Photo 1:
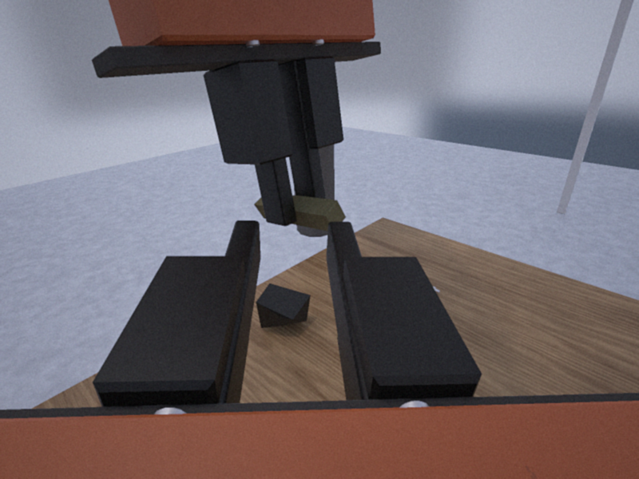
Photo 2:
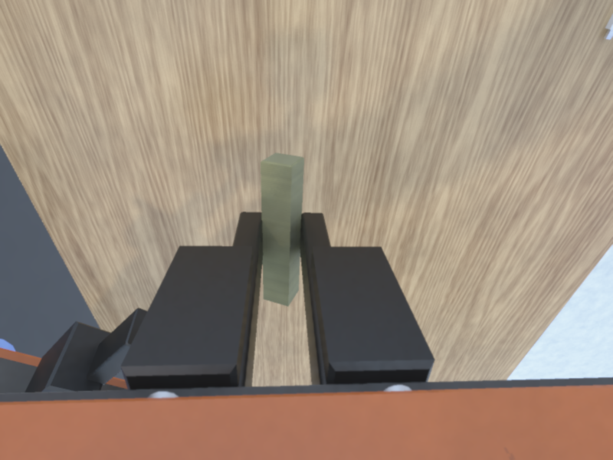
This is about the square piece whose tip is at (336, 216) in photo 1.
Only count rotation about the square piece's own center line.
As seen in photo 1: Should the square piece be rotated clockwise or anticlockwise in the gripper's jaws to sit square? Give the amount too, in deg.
Clockwise, 24 degrees

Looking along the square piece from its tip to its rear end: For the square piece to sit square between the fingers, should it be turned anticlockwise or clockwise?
Clockwise

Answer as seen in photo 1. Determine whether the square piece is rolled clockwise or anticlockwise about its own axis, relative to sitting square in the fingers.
Anticlockwise
